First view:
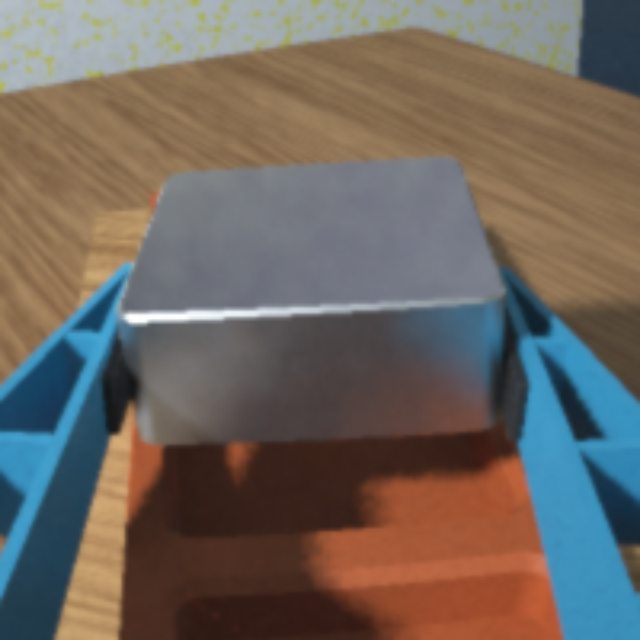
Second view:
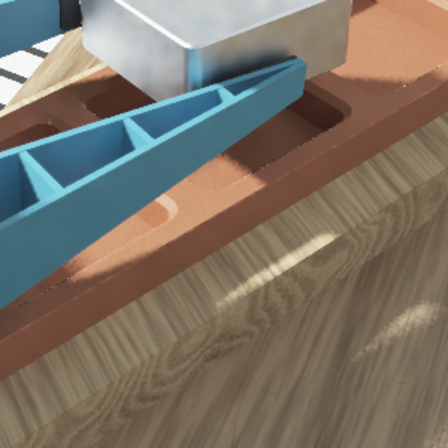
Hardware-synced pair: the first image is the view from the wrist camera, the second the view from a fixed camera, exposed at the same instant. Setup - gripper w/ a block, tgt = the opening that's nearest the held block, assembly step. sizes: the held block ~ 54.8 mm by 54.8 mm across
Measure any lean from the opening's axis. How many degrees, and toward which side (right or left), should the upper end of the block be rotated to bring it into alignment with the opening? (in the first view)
4° to the right
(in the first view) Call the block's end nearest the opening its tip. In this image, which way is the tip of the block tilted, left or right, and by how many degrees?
Right, 4 degrees
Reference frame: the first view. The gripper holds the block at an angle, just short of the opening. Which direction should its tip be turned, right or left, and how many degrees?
Left, 4 degrees
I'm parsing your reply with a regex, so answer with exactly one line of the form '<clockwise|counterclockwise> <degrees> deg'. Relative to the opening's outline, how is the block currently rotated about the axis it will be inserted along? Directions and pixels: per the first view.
clockwise 7 deg
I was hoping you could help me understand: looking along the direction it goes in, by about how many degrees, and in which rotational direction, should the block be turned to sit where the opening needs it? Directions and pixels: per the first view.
7° counterclockwise
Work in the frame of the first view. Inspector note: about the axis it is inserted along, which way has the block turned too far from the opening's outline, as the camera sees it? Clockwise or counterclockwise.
clockwise
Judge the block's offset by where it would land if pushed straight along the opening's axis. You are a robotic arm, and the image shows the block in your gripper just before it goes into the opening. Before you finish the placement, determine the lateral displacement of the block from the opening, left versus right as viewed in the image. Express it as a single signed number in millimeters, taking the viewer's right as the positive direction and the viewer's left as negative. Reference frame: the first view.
-2.3 mm
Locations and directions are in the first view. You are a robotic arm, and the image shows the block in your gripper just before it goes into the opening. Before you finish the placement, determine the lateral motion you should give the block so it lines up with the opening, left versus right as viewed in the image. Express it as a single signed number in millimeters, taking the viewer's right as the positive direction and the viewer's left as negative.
+2.3 mm
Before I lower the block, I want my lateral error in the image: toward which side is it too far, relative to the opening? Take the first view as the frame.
The left.
